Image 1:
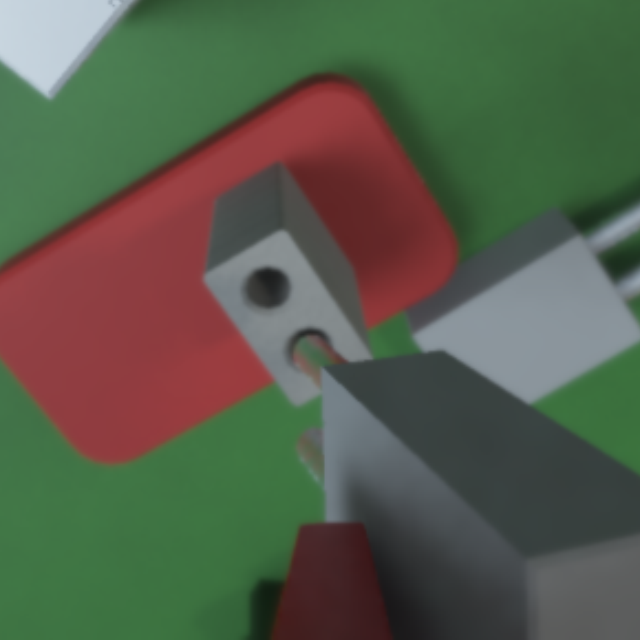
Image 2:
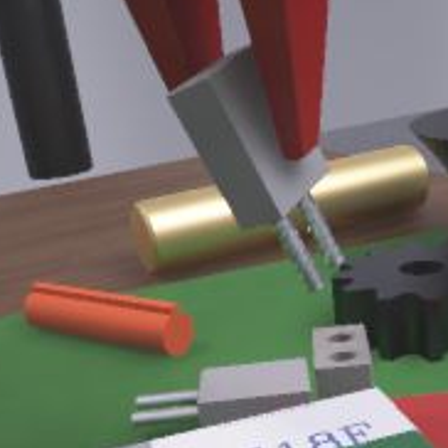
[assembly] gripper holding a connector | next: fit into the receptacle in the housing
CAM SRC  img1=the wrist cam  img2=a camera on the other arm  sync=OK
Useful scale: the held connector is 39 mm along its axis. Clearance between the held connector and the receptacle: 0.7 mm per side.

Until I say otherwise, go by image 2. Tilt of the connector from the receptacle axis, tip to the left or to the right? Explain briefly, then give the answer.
Tip at [326, 275]
30 mm back along its center line: [244, 119]
If it were straight, that would be at [310, 97]
The difference has a component of 67.7 px to the left
At about 6.28 px/mm, that's 67.7 / 6.28 = 10.8 mm
Its tail end leans asin(10.8 / 30) = 21° that way, so its tip points to the right
Answer: Right
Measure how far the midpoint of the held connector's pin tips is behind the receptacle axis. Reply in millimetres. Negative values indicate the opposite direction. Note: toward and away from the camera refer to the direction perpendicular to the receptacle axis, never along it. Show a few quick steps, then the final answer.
Image 2: tip at [326, 275], receptacle at [340, 345]
Image 1: tip at [312, 399], receptacle at [289, 320]
Let g be the gap along the axis, d the offset away from image 2's camera, and s the offset to the right in image 2
s ≈ -1.3 mm
In image 2 it looks 12.3 mm out along the axis: 0.91 g + 0.41 d = 12.3
In image 1 it looks 6.6 mm out along the axis: 0.5 g + 0.77 d + 0.4 s = 6.6
Solving: g = 13.2 mm, d = 0.7 mm
Answer: 0.7
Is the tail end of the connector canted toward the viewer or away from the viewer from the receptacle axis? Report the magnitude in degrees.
Toward, 3°
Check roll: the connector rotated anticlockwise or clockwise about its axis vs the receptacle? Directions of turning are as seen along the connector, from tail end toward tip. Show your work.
Across its tip, its midline runs from [320, 276] to [333, 273]
Matched to the receptacle, that would run from [319, 279] to [334, 271]
So it's rolled about 32° clockwise
Answer: Clockwise
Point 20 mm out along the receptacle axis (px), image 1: [297, 453]
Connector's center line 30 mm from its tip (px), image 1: [506, 609]
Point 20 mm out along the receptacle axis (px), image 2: [331, 237]
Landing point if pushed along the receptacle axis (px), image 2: [333, 344]
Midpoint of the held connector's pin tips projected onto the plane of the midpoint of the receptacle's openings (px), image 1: [304, 320]
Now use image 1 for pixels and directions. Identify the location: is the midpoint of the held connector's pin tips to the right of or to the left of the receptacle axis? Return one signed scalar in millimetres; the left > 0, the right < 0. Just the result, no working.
-1.5
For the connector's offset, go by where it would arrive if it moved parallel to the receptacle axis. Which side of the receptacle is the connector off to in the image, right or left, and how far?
Right, 1.5 mm
